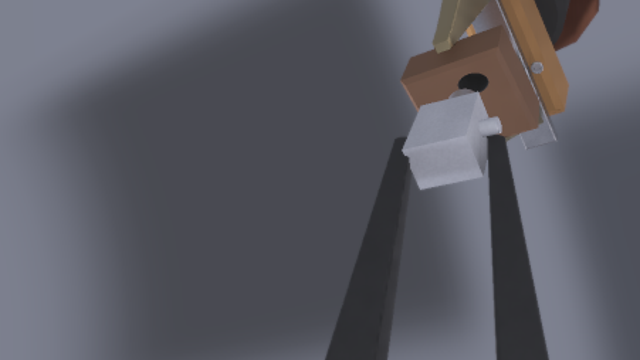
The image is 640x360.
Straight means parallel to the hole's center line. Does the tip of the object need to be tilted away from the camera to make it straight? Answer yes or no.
no
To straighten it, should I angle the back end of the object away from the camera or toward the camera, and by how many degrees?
Away from the camera, 2.2 degrees
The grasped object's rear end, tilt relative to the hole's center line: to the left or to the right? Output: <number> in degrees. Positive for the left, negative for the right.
1.6
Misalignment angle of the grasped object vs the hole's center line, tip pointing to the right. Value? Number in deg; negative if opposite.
1.6
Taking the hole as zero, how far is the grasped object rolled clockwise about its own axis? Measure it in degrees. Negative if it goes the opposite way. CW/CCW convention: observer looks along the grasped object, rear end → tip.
4.4
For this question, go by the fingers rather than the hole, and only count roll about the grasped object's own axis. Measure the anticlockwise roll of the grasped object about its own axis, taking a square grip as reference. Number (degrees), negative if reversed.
18.4
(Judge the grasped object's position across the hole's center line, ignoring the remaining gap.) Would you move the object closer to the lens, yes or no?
No
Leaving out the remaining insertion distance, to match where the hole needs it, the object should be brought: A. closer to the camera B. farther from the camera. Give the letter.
B
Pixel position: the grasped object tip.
(463, 97)
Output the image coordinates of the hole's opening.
(473, 83)
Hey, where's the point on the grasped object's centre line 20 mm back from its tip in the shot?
(450, 137)
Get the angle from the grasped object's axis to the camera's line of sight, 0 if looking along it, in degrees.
31.4
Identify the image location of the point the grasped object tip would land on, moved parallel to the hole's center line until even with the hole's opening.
(468, 76)
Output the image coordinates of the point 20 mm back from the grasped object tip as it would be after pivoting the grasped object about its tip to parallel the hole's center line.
(452, 140)
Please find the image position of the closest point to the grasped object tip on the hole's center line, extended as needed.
(467, 105)
